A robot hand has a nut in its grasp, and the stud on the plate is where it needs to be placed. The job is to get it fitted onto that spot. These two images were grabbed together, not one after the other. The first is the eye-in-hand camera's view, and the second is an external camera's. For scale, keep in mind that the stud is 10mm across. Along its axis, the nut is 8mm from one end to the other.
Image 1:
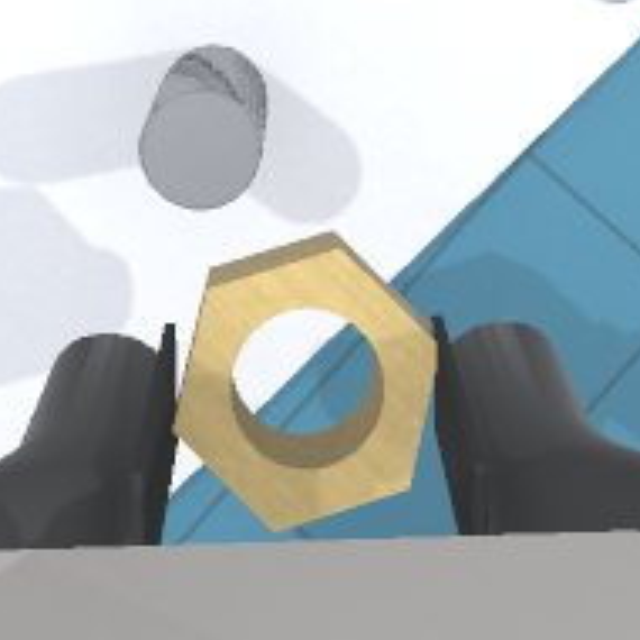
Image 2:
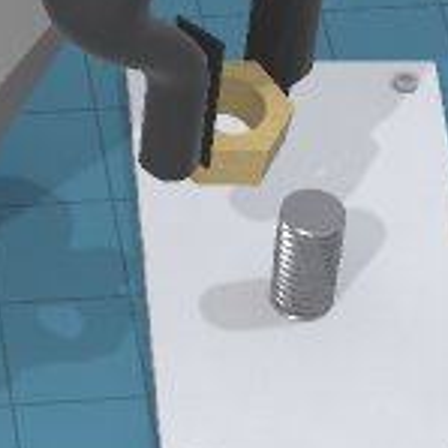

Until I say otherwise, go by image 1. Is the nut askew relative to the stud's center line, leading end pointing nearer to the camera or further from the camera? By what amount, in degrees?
further, 9°
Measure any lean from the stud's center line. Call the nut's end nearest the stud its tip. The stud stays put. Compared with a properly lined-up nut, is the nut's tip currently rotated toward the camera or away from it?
The tip is rotated 9° away from the camera.
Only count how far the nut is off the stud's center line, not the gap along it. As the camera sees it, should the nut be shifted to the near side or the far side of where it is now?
the near side
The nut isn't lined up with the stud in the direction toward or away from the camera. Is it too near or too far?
Too far
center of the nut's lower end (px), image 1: (302, 359)
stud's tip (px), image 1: (200, 150)
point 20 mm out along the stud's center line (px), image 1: (180, 225)
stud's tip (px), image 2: (313, 210)
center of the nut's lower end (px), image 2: (221, 141)
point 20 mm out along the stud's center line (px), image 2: (326, 113)
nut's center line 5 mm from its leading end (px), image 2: (226, 120)
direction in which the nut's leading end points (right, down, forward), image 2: [-0.16, 0.56, 0.81]
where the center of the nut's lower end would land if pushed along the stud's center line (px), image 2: (215, 198)
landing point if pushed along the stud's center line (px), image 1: (302, 302)
